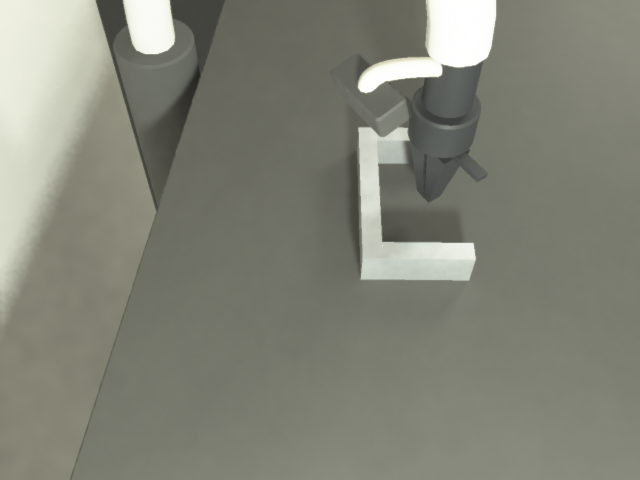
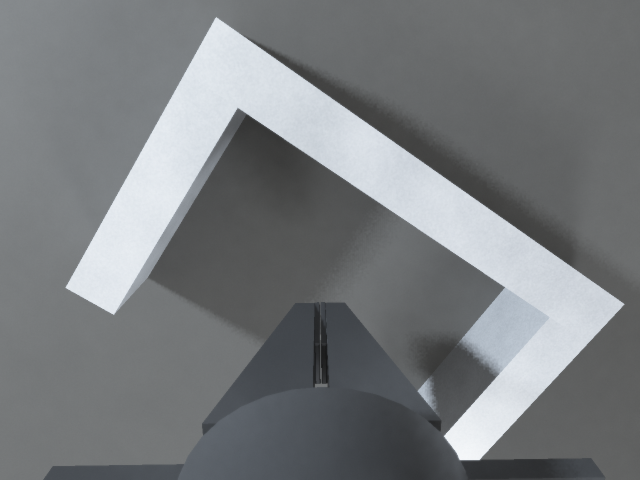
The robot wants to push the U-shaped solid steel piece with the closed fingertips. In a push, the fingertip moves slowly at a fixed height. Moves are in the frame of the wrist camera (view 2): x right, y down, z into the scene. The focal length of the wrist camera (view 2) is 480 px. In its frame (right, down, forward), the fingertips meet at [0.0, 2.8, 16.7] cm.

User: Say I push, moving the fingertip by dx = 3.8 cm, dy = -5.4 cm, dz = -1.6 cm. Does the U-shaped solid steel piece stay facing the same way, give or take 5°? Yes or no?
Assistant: Yes

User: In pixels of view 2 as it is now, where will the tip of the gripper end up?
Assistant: [441, 157]
